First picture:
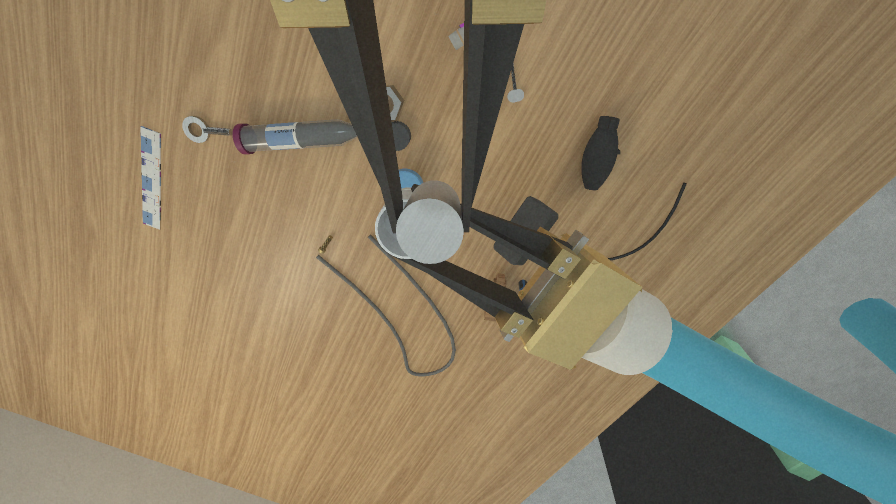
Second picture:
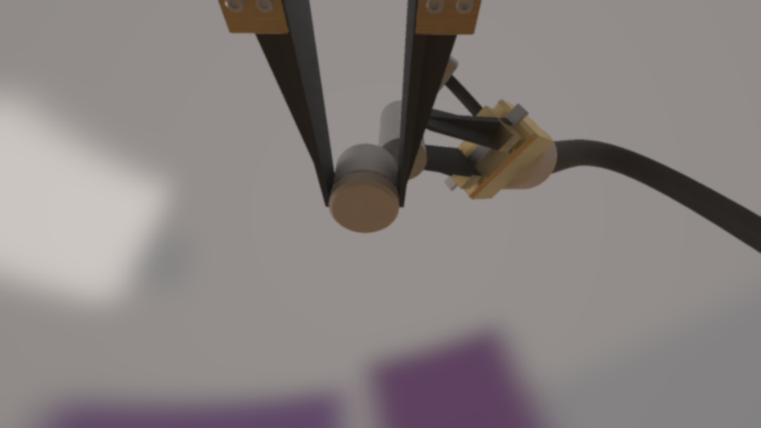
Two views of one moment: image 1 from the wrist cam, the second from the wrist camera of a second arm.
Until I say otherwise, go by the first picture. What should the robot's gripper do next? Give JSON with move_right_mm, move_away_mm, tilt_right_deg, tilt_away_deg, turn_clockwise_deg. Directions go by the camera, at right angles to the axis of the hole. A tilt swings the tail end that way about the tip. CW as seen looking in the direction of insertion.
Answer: {"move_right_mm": -13.1, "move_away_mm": 17.2, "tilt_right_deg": 2, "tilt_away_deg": 2, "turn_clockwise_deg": 0}

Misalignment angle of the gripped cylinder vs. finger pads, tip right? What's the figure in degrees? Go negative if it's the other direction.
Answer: 0
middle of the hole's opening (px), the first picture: (406, 230)
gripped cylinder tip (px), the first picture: (434, 206)
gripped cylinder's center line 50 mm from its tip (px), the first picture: (430, 229)
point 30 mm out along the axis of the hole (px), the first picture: (401, 247)
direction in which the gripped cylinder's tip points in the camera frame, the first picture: [0.00, -0.31, 0.95]
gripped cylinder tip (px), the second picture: (401, 160)
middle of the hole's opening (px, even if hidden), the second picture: (366, 170)
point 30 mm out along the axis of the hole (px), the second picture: (368, 144)
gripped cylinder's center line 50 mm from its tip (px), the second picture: (400, 123)
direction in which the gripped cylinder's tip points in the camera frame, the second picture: [-0.03, 0.64, -0.77]
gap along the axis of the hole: 1 mm
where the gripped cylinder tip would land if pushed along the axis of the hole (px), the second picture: (401, 161)
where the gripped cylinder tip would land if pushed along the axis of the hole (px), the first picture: (434, 205)

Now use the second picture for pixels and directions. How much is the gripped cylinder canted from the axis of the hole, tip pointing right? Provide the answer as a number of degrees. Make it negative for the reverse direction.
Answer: -1
